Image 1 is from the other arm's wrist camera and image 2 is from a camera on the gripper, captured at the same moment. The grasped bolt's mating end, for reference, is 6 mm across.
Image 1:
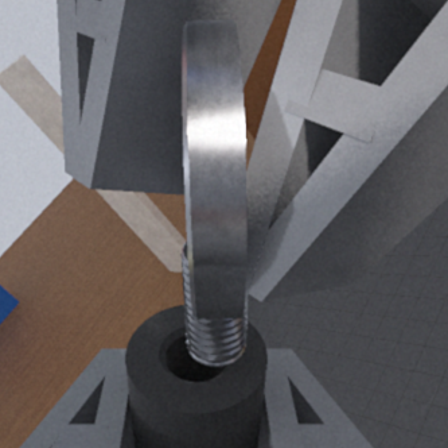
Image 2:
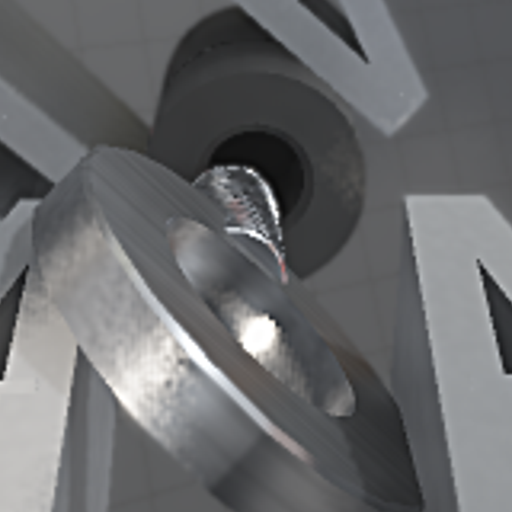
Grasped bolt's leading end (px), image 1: (216, 344)
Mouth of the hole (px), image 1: (196, 352)
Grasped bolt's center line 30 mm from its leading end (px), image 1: (209, 36)
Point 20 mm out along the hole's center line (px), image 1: (196, 181)
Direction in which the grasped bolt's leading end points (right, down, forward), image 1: [0.04, 0.81, 0.58]
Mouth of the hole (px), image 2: (254, 182)
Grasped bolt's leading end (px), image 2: (229, 210)
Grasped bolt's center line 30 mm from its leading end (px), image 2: (239, 451)
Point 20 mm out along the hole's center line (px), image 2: (258, 317)
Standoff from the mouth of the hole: 1.5 mm
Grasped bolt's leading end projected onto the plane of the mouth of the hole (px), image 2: (229, 202)
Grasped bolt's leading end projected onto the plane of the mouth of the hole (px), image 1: (216, 355)
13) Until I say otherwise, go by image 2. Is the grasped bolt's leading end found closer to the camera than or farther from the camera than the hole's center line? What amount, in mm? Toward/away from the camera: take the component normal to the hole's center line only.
Farther, 1.3 mm
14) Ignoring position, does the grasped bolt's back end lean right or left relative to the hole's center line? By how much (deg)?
Right, 1°
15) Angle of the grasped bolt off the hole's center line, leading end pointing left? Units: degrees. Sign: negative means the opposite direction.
1
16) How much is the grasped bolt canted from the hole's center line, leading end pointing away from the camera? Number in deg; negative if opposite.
2
